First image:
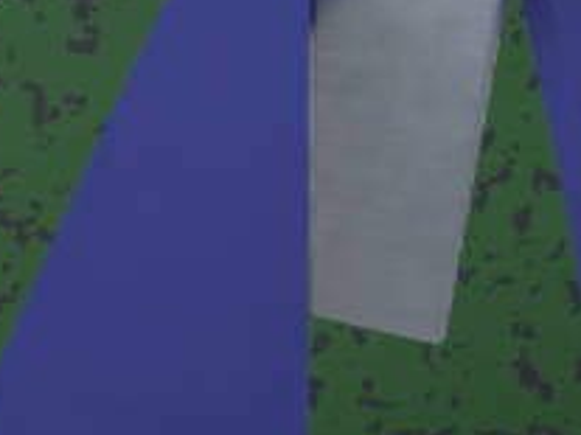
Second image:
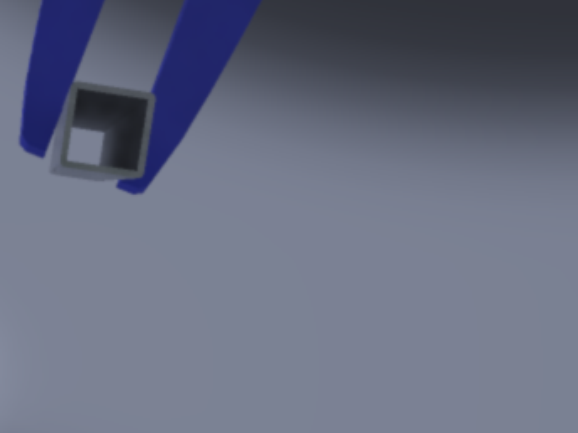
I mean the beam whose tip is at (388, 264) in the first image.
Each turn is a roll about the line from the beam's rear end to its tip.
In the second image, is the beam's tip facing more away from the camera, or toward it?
toward

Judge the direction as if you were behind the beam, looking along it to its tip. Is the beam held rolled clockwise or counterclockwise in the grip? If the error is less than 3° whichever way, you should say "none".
clockwise

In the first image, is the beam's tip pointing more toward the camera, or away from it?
away
